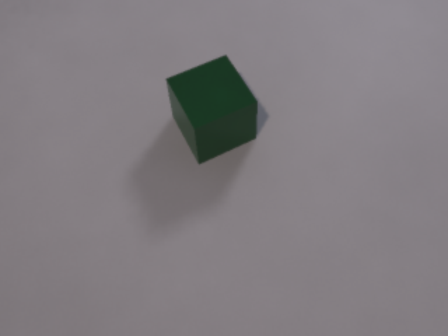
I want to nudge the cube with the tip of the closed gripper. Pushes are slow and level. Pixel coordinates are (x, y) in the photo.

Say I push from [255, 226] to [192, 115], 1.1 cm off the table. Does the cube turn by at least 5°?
Yes
